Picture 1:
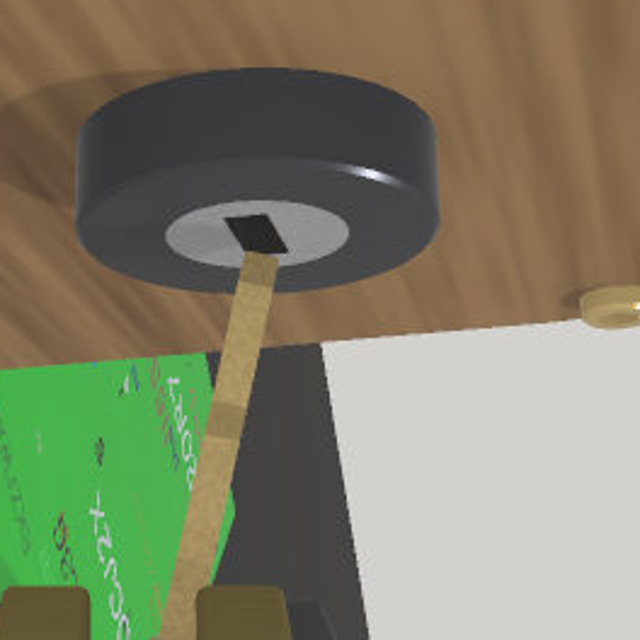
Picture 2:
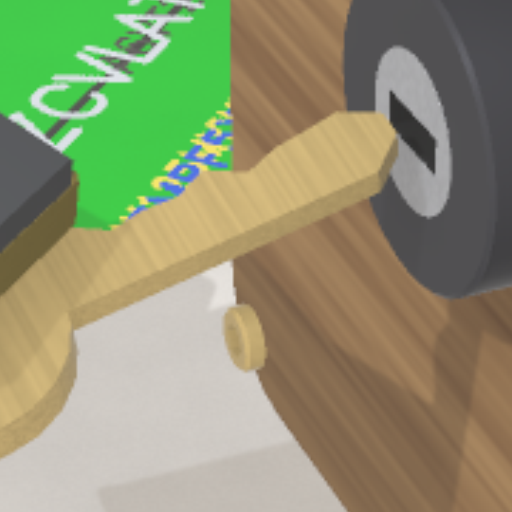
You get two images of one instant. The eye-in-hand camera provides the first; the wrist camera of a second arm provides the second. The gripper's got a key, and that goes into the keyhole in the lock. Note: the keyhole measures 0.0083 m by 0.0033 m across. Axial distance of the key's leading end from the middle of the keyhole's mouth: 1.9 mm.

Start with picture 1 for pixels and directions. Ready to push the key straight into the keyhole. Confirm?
No. Tilt the key's back end 13 degrees to the right and 3 degrees toward the viewer, pivoting on its leading end. Roll it 16 degrees anticlockwise, as seen from its back end. Then slide it straight in.
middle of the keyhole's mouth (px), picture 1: (257,235)
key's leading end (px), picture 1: (261,258)
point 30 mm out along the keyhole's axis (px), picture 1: (265,637)
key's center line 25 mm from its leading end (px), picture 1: (189,588)
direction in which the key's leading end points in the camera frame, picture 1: [0.22, -0.94, 0.25]
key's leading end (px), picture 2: (390,133)
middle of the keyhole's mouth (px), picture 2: (412,132)
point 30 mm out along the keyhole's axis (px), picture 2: (49,212)
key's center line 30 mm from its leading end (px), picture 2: (41,290)
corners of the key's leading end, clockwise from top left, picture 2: (383,113), (396,132), (398,153), (385,133)
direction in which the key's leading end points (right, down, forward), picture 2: [0.90, -0.40, 0.18]
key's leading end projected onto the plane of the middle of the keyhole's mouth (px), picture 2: (412,128)
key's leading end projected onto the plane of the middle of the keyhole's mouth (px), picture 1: (261,234)
